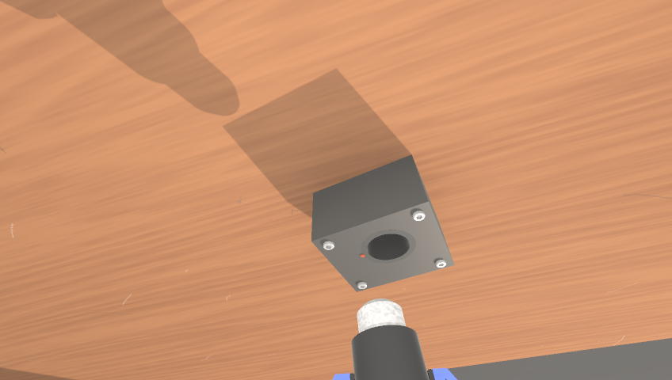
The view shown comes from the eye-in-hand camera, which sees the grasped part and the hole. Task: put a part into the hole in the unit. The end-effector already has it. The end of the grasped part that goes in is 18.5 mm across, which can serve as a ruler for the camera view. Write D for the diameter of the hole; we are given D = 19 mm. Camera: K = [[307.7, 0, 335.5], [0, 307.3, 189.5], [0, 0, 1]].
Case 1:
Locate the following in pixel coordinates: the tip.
[378, 306]
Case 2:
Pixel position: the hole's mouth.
[388, 247]
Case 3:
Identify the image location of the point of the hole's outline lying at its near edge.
[386, 234]
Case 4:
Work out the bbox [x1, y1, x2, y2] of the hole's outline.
[366, 233, 409, 259]
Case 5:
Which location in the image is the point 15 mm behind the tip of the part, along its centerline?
[384, 343]
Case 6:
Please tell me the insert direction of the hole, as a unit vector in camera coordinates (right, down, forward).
[-0.03, -0.67, 0.74]
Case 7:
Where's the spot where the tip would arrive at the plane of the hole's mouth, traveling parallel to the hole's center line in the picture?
[372, 262]
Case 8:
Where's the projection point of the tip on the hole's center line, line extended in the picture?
[396, 292]
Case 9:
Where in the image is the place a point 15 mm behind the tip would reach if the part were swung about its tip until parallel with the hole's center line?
[383, 344]
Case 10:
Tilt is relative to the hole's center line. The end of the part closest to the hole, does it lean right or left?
It leans left.
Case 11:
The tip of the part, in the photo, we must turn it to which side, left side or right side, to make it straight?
right
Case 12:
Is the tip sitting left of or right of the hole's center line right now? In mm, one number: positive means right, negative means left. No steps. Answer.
-8.3
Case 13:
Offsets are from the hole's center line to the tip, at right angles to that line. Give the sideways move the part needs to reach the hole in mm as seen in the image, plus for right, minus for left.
+8.3 mm
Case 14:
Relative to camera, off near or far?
Far
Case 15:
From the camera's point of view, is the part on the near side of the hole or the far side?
The far side.
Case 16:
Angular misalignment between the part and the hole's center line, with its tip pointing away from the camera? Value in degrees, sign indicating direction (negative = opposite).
2
